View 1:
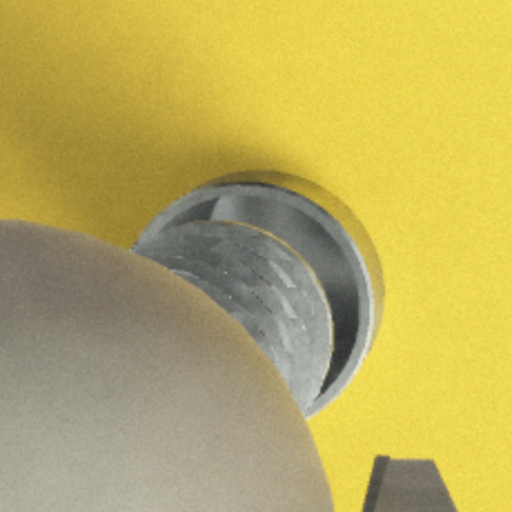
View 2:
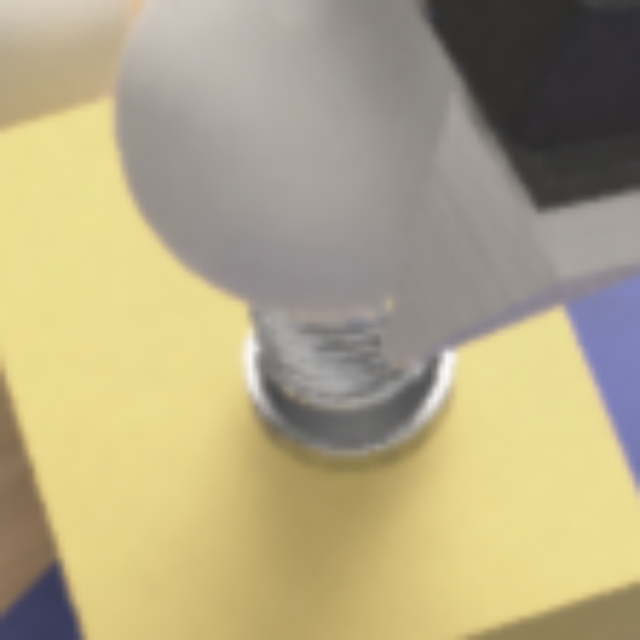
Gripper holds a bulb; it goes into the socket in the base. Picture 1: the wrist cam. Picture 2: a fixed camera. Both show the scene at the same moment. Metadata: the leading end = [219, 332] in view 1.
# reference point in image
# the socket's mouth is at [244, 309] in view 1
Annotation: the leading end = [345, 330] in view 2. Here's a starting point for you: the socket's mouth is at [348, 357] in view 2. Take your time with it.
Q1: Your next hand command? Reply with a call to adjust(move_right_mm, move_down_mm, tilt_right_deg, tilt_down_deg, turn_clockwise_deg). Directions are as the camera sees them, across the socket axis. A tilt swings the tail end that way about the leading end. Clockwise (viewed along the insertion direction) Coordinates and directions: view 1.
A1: adjust(0.2, 0.0, 0, 0, 0)
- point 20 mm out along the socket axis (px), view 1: [181, 373]
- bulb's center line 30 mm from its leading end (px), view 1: [103, 449]
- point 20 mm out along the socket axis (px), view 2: [339, 287]
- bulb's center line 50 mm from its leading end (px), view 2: [319, 141]
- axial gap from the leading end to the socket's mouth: 8.1 mm
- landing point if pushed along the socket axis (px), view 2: [349, 358]
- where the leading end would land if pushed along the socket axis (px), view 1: [242, 309]
